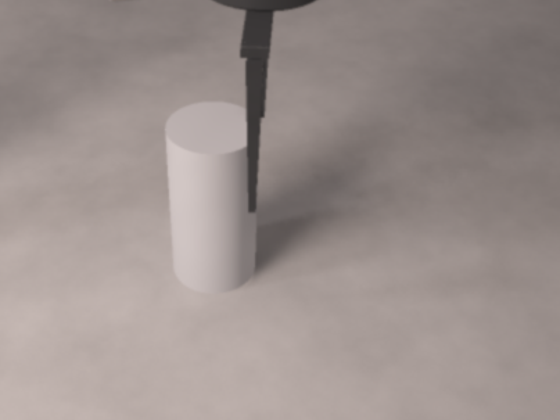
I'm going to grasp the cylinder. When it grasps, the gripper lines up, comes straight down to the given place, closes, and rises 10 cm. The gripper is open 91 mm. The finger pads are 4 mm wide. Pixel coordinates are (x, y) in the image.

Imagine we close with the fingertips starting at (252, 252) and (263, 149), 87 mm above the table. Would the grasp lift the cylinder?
No
